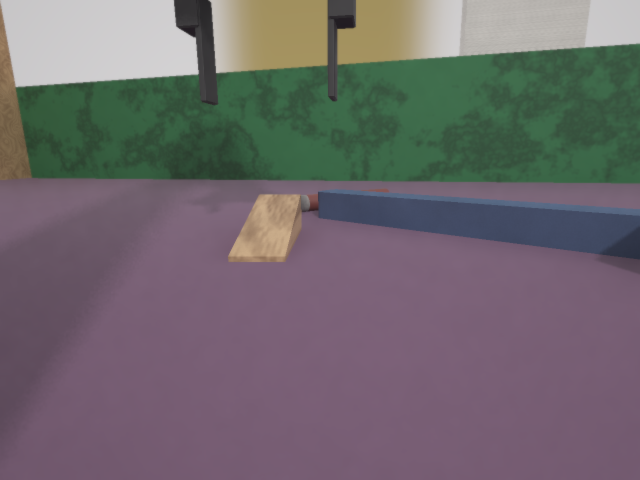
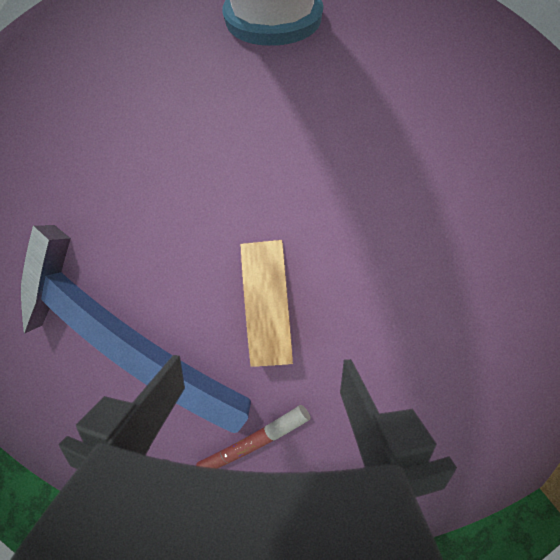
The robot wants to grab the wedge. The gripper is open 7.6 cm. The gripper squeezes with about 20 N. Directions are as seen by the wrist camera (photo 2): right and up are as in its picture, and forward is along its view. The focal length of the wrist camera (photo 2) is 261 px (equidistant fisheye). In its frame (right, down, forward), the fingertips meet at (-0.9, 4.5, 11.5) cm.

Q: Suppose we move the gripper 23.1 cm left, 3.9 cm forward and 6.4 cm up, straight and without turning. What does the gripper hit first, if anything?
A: Nothing

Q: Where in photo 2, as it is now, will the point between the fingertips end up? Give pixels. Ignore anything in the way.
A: (20, 259)

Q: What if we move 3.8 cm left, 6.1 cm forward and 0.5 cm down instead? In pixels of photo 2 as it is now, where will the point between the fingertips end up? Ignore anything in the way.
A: (213, 350)

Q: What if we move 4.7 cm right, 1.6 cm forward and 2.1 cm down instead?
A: (348, 398)
